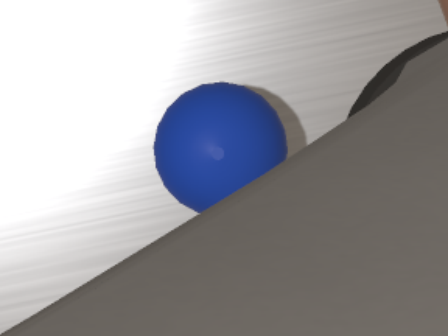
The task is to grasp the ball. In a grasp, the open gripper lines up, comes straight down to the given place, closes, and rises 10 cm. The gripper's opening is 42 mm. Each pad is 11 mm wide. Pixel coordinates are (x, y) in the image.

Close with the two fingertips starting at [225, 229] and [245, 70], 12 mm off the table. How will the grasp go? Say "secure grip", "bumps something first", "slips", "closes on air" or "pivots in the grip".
secure grip
